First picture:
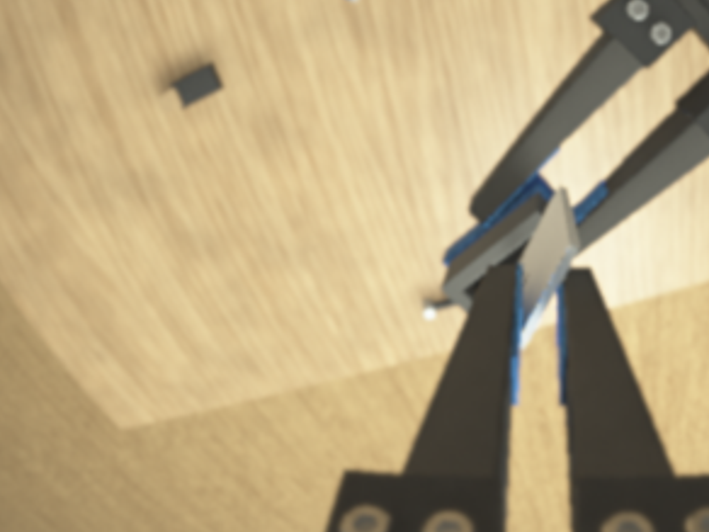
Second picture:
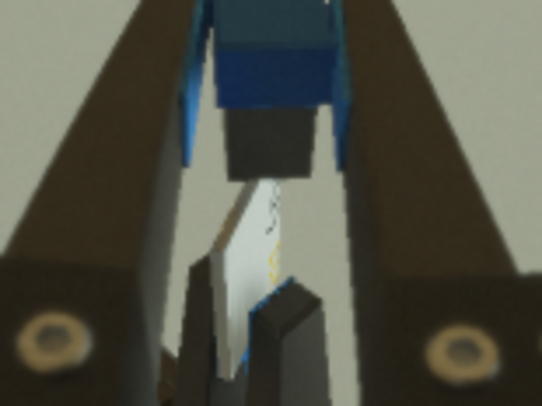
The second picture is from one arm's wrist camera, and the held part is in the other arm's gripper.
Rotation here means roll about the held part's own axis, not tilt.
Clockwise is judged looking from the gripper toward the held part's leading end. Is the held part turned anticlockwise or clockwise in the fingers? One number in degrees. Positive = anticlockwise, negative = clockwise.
-24.5
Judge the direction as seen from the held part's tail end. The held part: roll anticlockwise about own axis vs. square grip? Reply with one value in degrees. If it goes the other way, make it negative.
-24.5
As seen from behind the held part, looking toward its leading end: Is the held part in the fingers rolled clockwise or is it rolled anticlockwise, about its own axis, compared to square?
clockwise
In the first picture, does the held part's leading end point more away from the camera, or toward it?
away
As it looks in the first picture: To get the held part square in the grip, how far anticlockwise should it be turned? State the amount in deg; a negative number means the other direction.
24.5
